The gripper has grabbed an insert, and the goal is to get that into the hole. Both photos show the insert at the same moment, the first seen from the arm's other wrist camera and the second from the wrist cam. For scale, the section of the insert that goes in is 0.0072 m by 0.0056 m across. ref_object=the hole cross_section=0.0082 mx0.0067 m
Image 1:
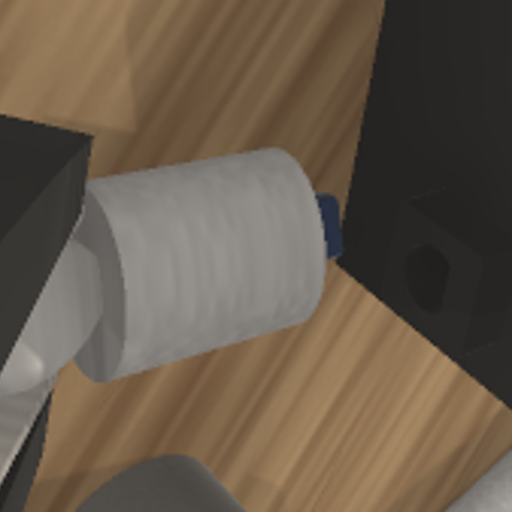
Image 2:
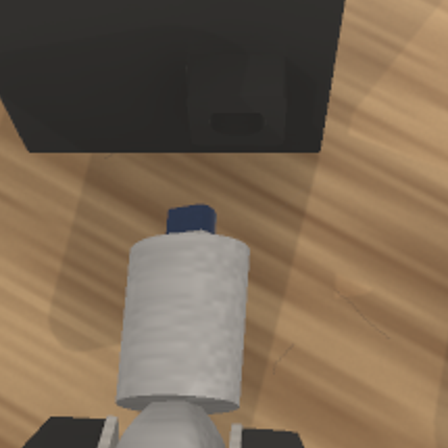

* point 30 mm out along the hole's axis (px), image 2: [235, 325]
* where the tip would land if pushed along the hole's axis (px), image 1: [404, 202]
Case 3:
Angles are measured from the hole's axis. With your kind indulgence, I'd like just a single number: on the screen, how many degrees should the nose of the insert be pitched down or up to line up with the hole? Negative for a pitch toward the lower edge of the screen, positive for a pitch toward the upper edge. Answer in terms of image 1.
+3°
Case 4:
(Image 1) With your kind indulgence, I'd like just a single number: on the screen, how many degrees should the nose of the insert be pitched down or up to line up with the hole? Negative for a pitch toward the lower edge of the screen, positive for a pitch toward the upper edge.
+3°
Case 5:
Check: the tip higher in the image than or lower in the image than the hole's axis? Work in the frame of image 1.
higher
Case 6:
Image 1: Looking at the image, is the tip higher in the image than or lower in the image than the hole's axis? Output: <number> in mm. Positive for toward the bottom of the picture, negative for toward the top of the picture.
-9.0
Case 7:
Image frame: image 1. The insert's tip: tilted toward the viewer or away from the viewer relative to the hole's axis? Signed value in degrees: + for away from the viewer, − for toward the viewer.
2
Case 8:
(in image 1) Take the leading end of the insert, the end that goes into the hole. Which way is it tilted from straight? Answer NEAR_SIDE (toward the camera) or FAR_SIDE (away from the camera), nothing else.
FAR_SIDE
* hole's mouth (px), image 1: [429, 279]
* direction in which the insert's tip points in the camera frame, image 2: [0.06, -0.98, 0.21]
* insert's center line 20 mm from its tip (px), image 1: [169, 262]
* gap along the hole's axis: 10.9 mm
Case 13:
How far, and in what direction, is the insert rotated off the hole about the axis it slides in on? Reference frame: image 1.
28 degrees counterclockwise
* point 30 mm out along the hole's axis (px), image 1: [202, 360]
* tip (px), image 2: [192, 211]
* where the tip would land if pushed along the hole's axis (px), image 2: [193, 143]
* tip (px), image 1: [329, 224]
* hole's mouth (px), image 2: [237, 122]
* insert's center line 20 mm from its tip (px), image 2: [181, 343]
